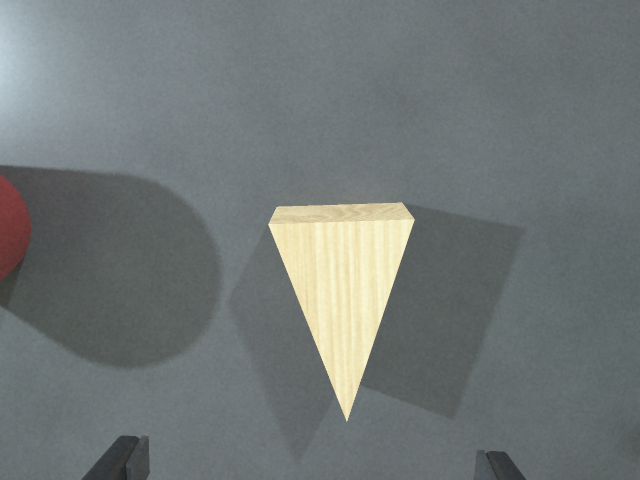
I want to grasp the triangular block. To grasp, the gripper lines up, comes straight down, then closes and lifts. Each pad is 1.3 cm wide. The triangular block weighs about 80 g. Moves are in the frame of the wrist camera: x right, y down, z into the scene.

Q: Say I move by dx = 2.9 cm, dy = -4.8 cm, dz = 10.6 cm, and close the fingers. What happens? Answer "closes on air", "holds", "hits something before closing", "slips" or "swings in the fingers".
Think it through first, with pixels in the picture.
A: Open fingertips: (275, 272) and (475, 280)
Their height above the table: 2.5 cm
Way in: clear.
The fingers overlap it by 1.9 cm from their tips.
Width at the pads: 4.7 cm
Once gripped, the pads press on it about 20° from head-on.
Weight: about 80 g
Center of mass: (342, 278), 0.2 cm horizontally from the middle of where it's gripped
The pads can hold that.
Answer: holds

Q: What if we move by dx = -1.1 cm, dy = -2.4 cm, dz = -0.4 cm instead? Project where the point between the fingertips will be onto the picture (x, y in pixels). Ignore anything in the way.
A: (274, 382)

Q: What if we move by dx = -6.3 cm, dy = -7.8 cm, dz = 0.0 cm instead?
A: (99, 197)

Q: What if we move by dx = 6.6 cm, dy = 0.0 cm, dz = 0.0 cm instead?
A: (534, 460)
